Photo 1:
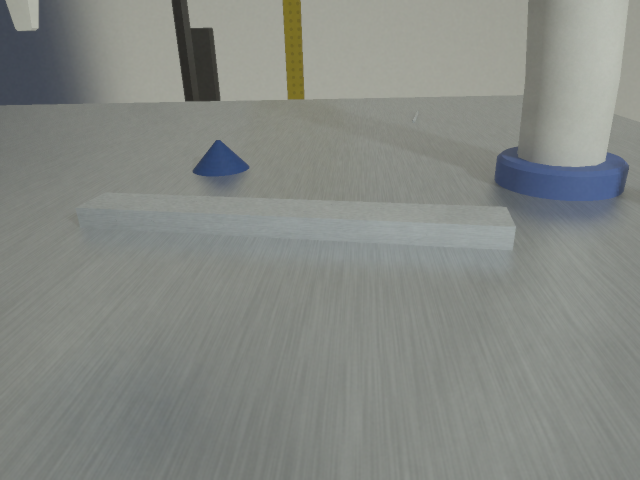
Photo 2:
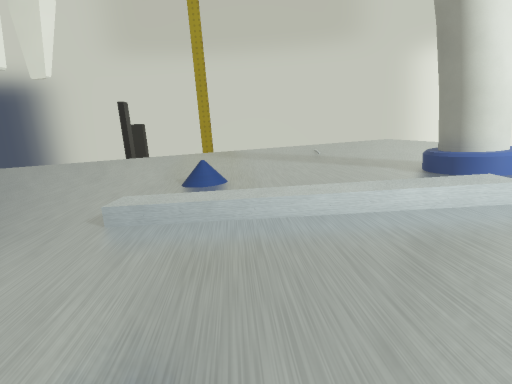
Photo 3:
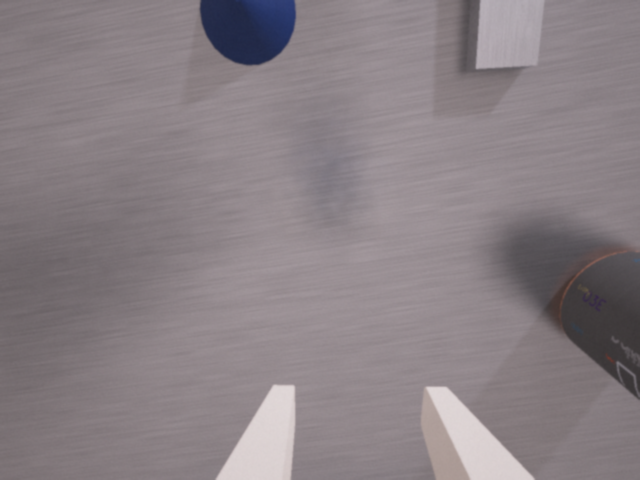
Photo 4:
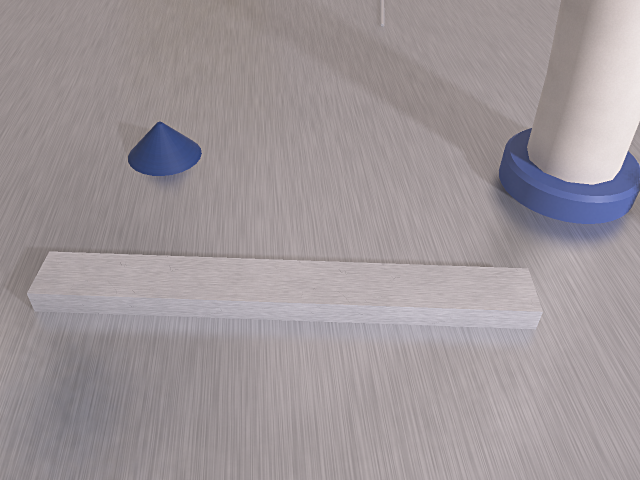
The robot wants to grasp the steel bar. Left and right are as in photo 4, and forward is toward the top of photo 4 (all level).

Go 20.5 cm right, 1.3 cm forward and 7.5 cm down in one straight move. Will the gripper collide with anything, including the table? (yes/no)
no
